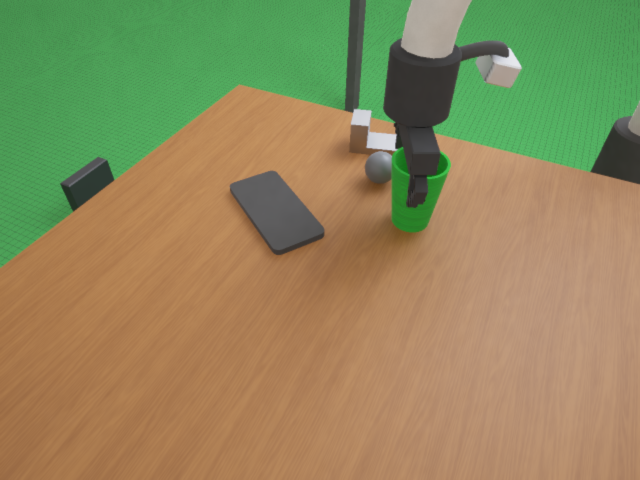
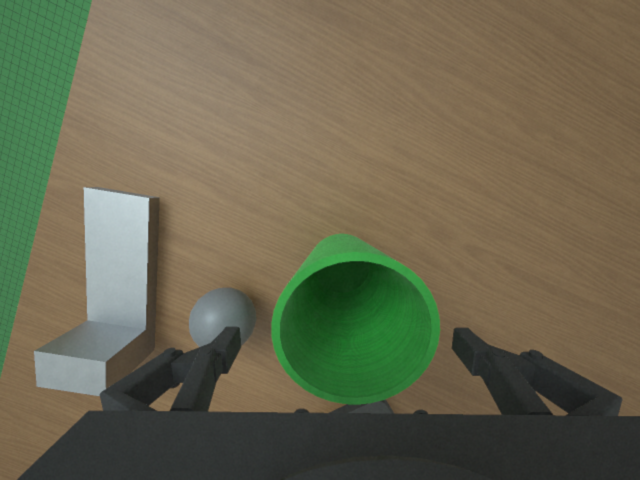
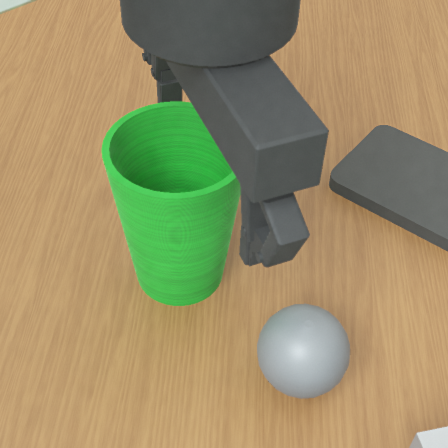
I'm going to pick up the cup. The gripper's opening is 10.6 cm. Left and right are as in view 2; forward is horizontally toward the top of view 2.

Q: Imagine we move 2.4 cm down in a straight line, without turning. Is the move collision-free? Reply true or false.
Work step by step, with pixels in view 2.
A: Path of the gripper's tip: [345, 337] to [342, 314]
Height above the table: 7.2 cm to 4.8 cm
Nothing is in the way.
Answer: true
